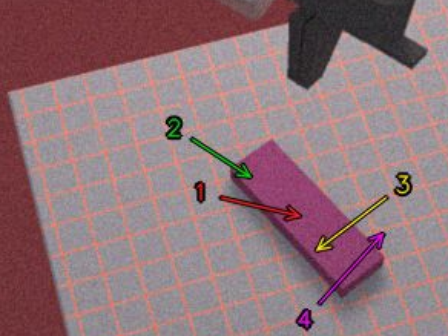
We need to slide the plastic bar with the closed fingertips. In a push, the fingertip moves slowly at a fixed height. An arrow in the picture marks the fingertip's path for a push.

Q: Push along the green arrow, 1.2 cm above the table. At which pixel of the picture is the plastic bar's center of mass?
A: (305, 216)

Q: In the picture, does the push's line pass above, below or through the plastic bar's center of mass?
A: Through it

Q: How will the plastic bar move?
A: It slides along with almost no turn.
